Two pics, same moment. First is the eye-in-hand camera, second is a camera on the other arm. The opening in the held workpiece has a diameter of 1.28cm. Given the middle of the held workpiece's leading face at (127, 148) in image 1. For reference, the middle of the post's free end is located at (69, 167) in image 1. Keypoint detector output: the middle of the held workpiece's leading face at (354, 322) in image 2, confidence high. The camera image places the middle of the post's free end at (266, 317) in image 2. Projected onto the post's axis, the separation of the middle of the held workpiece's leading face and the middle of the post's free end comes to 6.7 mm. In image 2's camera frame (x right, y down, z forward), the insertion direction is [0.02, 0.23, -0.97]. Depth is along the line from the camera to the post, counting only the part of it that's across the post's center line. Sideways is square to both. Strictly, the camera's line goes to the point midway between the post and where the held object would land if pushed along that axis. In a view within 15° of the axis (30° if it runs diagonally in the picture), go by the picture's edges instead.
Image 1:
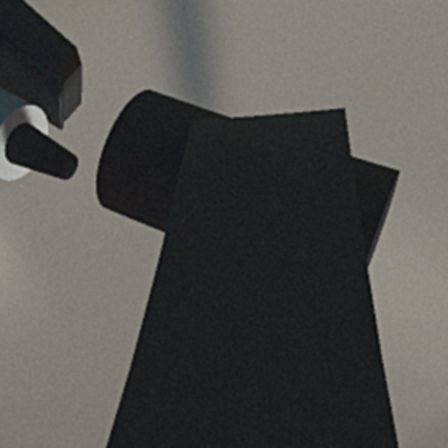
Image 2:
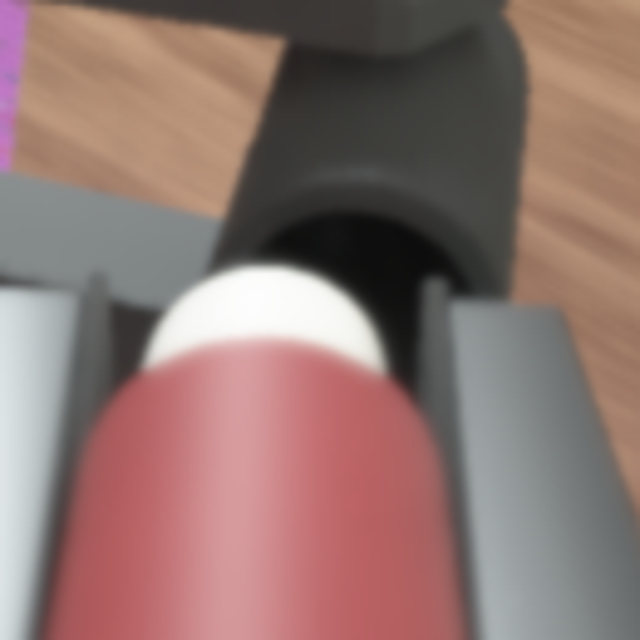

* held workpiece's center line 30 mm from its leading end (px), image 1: (362, 231)
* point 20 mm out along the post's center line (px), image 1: (202, 228)
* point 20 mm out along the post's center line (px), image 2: (270, 194)
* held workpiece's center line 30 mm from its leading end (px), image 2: (400, 95)
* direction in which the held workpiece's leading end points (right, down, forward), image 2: [-0.10, 0.36, -0.93]
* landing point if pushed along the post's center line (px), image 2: (357, 370)
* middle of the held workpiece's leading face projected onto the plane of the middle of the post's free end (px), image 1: (85, 130)
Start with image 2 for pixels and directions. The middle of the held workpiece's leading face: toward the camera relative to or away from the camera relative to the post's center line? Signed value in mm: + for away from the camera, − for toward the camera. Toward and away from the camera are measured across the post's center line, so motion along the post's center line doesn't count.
3
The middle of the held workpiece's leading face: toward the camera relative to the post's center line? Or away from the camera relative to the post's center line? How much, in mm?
away, 3 mm
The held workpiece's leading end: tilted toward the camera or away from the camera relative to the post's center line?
away
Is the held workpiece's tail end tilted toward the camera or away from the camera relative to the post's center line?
toward
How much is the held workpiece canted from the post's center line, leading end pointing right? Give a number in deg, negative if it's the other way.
-7
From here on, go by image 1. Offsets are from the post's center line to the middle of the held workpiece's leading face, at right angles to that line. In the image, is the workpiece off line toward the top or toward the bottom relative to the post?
Toward the top
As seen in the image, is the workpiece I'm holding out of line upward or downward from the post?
upward
